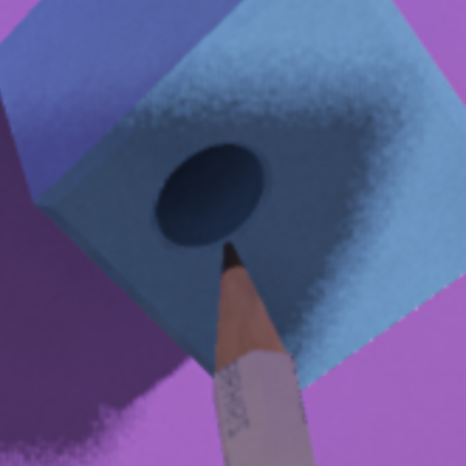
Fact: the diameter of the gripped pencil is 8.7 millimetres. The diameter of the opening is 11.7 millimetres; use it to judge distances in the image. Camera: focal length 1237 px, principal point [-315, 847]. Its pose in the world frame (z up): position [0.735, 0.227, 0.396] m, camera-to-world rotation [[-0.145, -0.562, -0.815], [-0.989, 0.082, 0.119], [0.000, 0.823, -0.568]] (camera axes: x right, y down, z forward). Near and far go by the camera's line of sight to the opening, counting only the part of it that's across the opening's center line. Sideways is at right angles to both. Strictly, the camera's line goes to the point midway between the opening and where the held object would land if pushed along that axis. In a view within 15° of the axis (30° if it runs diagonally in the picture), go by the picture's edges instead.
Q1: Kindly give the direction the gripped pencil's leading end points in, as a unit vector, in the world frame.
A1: [0.23, -0.05, -0.97]
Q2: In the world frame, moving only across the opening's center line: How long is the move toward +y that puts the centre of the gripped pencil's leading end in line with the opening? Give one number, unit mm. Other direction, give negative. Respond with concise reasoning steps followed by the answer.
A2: Move to the right ≈ 0.3 mm, along [0.51, -0.86, 0.00]
Move away from the viewer ≈ -0.3 mm, along [-0.86, -0.51, 0.00]
y: 0.3 × -0.86 + -0.3 × -0.51 = -0.1 mm
So: -0.1
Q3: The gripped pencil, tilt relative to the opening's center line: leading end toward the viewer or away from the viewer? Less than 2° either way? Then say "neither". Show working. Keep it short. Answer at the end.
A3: Leading end at [227, 244]
20 mm back along its center line: [254, 390]
If it were straight, that would be at [277, 352]
The difference has a component of 26.1 px away from the viewer
At about 7.42 px/mm, that's 26.1 / 7.42 = 3.5 mm
Its tail end leans asin(3.5 / 20) = 10° that way, so its leading end points toward the viewer
So: Toward
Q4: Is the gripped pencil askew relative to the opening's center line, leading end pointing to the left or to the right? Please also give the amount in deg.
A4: Right, 9°
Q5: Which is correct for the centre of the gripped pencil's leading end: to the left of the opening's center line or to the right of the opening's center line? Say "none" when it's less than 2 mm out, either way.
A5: none
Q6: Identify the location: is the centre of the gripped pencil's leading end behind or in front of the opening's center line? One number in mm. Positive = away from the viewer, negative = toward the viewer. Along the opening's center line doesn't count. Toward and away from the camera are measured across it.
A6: 0.3
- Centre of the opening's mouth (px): [210, 200]
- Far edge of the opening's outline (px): [228, 239]
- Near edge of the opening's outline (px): [192, 159]
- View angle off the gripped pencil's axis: 47°
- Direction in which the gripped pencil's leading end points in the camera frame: [0.02, -0.93, 0.35]
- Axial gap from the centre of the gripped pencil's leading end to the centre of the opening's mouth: 8.4 mm
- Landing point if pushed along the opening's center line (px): [209, 204]
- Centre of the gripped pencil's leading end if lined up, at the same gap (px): [229, 240]
